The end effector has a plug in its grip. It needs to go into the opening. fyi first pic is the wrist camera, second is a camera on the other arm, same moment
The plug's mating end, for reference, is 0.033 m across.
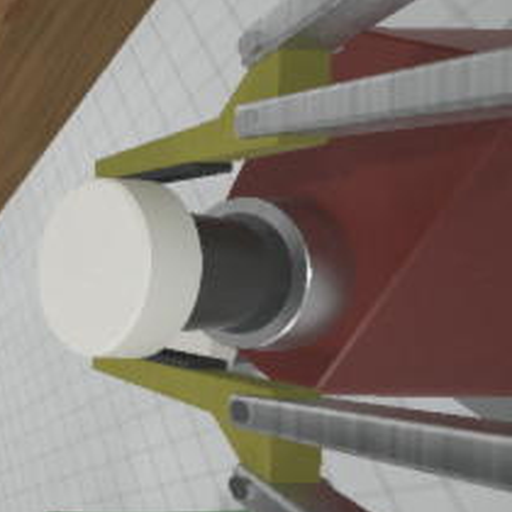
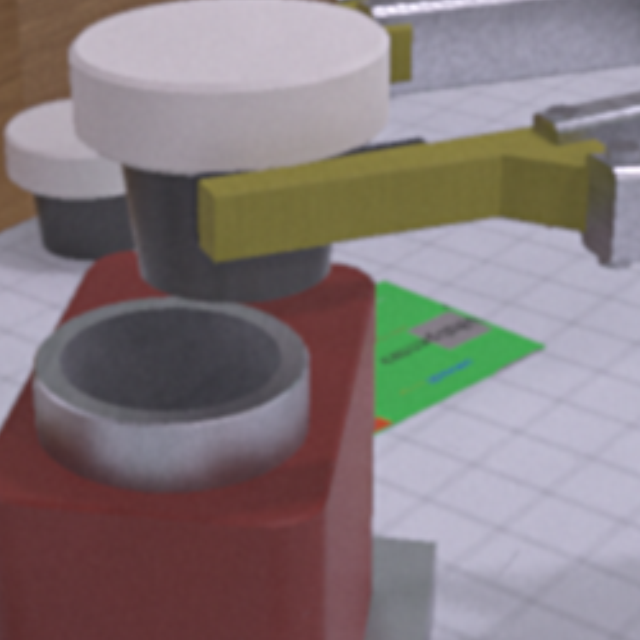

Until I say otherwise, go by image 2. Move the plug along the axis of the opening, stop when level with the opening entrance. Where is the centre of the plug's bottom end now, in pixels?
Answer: (236, 344)
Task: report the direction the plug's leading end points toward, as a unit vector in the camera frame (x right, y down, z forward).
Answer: [0.07, 0.93, 0.36]
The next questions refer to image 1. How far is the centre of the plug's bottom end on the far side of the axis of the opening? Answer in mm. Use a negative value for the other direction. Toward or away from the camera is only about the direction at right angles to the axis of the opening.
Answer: -10.8
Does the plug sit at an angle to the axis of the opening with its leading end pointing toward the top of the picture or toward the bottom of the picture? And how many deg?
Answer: 2° down
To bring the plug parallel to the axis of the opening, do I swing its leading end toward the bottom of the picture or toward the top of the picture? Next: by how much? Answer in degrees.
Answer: 2° up
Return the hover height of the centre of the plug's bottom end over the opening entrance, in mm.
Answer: 13.5
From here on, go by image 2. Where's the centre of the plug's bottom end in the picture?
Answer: (234, 265)
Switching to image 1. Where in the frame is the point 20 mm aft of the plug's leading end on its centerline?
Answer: (143, 269)
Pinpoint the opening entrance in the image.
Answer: (234, 273)
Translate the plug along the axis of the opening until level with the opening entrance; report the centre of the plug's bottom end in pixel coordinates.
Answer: (270, 274)
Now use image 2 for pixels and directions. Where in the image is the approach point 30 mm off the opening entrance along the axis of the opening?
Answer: (163, 175)
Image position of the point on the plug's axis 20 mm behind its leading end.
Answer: (230, 140)
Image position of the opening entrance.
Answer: (169, 356)
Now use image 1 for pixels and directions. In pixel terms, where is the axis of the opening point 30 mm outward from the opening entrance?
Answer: (127, 272)
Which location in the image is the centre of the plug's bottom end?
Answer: (218, 273)
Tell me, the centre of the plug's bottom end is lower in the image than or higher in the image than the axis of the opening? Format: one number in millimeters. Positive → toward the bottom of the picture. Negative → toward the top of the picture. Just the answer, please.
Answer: +0.2
